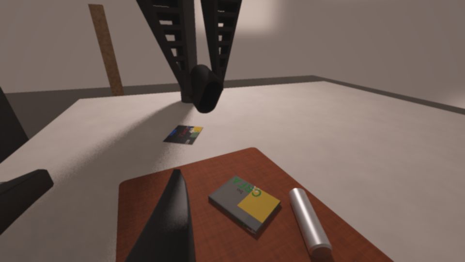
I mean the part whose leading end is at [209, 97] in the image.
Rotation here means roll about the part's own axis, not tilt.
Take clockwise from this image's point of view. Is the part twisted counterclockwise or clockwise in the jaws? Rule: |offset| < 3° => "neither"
Clockwise
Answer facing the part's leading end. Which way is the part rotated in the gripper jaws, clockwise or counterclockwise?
Clockwise
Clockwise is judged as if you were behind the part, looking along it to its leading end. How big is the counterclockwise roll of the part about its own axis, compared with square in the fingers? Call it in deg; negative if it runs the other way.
16.3
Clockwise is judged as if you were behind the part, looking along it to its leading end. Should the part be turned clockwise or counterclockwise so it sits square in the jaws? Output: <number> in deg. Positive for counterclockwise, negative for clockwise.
-16.3
